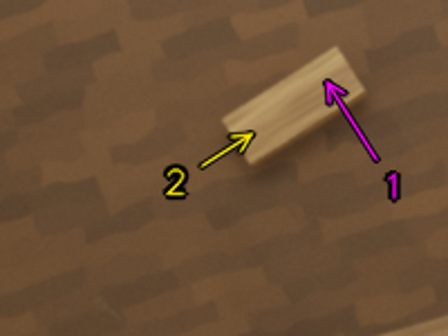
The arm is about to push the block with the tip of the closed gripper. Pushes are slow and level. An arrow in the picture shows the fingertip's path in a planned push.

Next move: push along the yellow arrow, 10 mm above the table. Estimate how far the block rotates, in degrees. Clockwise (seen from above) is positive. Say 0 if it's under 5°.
0
